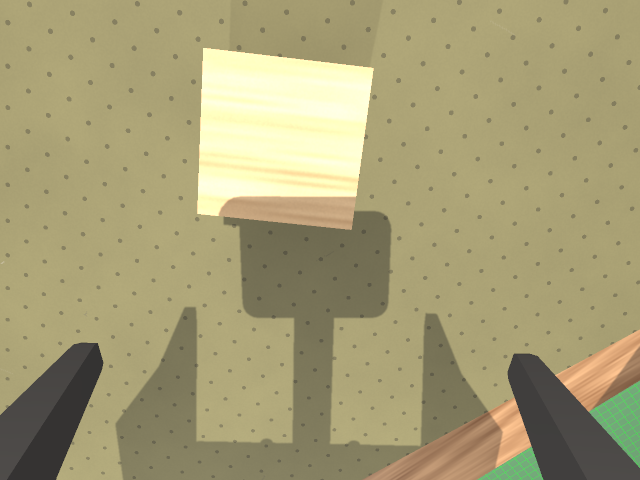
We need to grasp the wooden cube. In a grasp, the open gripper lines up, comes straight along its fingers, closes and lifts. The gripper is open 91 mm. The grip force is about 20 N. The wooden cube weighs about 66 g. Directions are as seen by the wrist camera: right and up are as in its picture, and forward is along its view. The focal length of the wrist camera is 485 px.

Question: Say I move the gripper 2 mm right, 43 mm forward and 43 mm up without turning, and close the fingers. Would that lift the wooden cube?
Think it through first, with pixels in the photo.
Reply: Open fingertips: (170, 181) and (462, 191)
Their height above the table: 44 mm
Way in: clear.
The fingers overlap it by 5 mm from their tips.
Width at the pads: 47 mm
Once gripped, the pads press on it head-on.
Weight: about 66 g
Center of mass: (286, 136)
The pads can hold that.
Answer: Yes.

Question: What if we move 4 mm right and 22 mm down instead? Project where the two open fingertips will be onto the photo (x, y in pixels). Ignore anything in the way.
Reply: (117, 450) and (526, 459)

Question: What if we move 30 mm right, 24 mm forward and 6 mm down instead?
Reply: (252, 355) and (585, 363)
